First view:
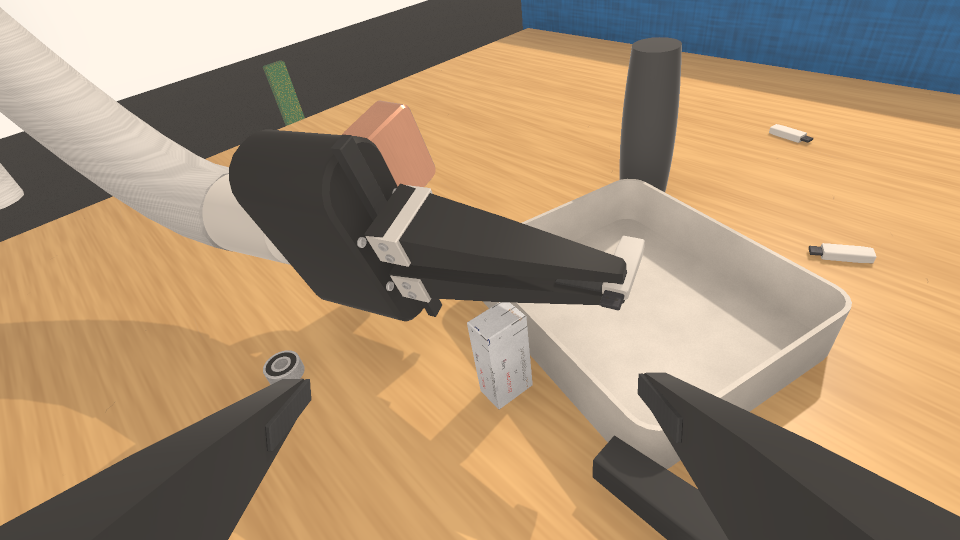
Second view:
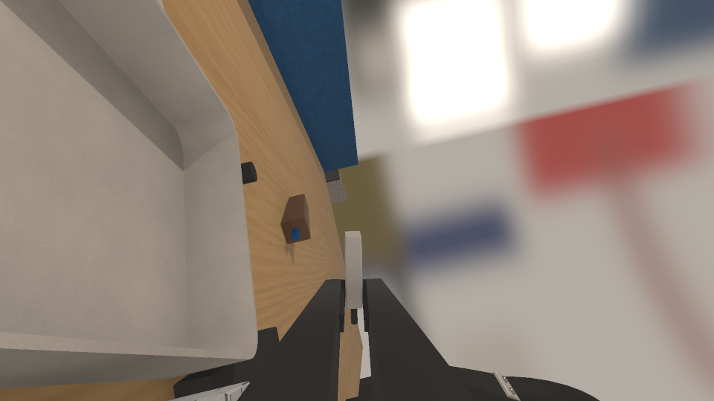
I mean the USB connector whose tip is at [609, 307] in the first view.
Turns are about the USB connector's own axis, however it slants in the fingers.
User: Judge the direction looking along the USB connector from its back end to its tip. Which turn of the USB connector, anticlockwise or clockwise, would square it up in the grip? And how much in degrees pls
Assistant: Clockwise, 2.2°
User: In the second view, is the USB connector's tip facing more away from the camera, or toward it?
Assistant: Away
